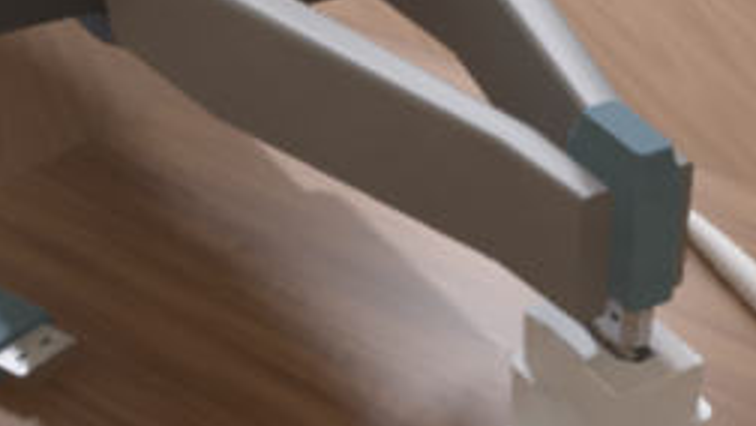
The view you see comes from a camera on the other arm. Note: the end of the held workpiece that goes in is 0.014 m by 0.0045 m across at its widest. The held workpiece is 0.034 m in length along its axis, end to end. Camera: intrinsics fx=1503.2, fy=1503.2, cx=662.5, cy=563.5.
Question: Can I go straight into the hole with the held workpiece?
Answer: Yes. It's lined up and straight, so guide it straight in.
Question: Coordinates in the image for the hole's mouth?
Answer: [613, 334]
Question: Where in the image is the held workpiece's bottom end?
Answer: [612, 324]
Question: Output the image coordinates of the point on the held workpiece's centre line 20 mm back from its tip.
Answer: [621, 214]
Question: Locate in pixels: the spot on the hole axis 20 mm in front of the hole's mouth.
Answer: [620, 225]
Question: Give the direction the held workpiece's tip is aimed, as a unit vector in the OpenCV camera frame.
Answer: [-0.08, 0.70, 0.71]
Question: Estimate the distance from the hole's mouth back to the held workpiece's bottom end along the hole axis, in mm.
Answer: 2
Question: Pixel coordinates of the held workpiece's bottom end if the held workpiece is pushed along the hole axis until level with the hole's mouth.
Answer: [612, 333]
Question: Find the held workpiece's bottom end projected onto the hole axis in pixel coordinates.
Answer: [613, 325]
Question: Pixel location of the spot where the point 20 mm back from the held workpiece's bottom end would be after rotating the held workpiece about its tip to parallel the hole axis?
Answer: [619, 214]
